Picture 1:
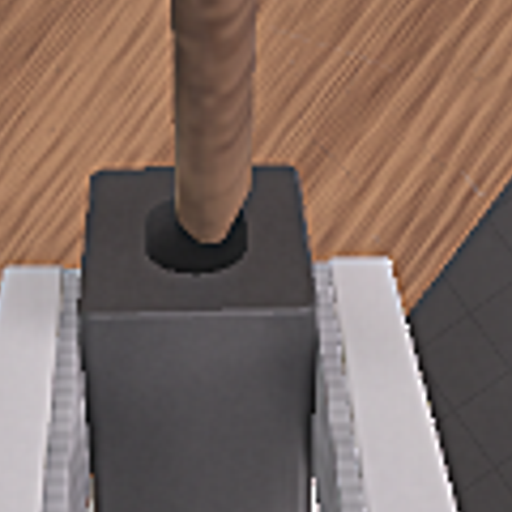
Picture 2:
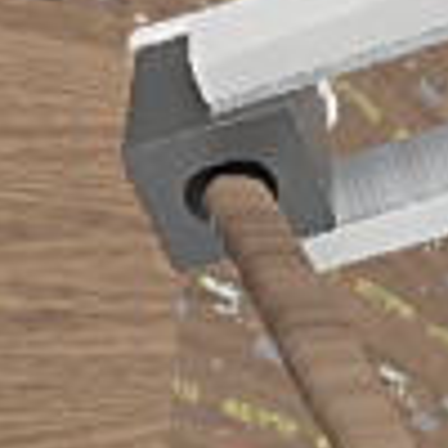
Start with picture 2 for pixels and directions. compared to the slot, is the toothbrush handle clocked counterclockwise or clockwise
clockwise
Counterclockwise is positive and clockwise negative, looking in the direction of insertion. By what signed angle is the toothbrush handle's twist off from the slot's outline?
-23°
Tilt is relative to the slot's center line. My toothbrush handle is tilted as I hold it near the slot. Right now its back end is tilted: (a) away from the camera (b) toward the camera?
b
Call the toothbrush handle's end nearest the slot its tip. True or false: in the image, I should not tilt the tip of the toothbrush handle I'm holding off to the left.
True
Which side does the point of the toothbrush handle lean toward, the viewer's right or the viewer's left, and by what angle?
The viewer's left, 14°
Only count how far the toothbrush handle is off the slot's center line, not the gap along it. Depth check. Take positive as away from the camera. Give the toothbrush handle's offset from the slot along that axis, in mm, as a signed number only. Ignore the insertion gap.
-2.0
